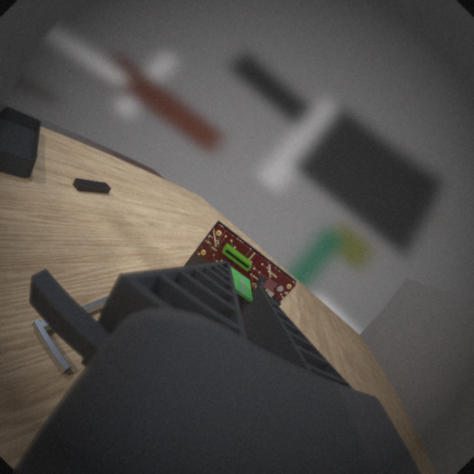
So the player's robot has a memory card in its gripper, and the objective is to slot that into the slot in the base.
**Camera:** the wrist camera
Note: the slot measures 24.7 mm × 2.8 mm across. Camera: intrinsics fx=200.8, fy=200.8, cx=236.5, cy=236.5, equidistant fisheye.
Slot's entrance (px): (237,259)
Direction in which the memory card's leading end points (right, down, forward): [0.00, -0.20, 0.98]
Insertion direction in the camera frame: [0.00, -0.20, 0.98]
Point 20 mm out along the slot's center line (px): (237,267)
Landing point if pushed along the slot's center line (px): (236,264)
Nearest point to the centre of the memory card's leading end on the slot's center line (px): (237,266)
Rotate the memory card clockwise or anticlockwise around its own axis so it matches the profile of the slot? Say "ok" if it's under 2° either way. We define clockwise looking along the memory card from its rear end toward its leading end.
ok
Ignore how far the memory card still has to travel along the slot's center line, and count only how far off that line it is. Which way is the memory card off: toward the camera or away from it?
Away from the camera, 4.3 mm.
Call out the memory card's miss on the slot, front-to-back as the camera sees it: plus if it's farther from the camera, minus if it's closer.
+4.3 mm
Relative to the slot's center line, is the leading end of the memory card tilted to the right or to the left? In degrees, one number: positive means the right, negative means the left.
0.0
